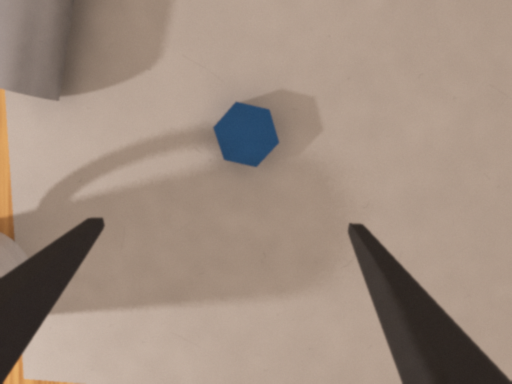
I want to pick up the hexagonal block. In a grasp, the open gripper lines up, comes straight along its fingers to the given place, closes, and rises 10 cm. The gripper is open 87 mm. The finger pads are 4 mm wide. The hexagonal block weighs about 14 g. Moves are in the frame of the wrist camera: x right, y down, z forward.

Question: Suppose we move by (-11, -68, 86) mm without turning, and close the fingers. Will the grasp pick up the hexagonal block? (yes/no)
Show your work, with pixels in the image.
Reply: Open fingertips: (153, 100) and (290, 103)
Their height above the table: 9 mm
Way in: clear.
The fingers overlap it by 5 mm from their tips.
They only catch its edge, so the first finger pushes it aside.
Answer: no

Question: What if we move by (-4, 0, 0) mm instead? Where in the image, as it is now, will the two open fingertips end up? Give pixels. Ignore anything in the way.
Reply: (92, 221) and (336, 227)

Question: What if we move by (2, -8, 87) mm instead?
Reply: (174, 195) and (311, 199)
